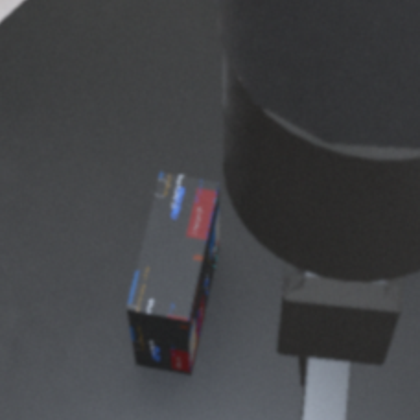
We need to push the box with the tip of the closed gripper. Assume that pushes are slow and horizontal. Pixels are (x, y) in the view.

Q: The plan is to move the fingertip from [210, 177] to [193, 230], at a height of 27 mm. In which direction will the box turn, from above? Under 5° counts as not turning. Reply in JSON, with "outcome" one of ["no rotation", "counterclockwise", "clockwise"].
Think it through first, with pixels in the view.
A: In the view, it goes mostly down.
The center of mass is at [176, 276]. Projected to the push's height, it's at [176, 284].
The push's line passes through the center of mass.
Pushing down, through the center of mass, slides it with almost no turn.
Answer: {"outcome": "no rotation"}
